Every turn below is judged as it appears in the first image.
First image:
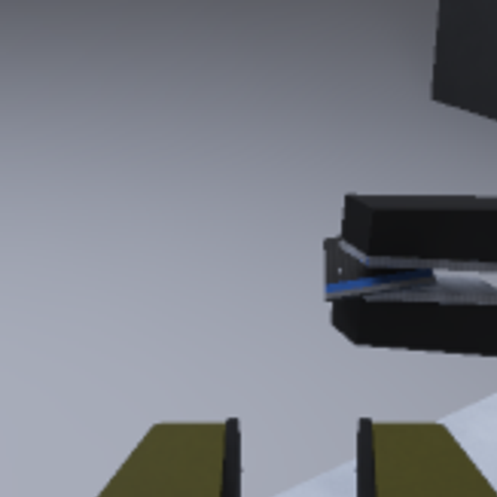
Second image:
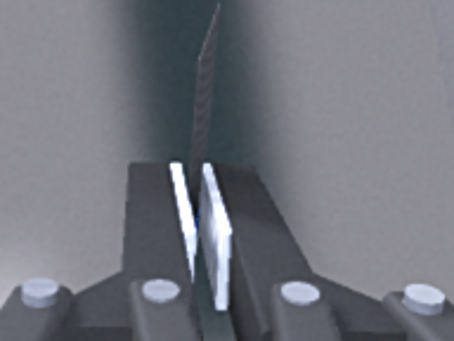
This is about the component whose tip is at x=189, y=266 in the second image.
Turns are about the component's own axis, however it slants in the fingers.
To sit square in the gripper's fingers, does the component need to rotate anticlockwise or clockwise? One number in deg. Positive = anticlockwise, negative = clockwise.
-16
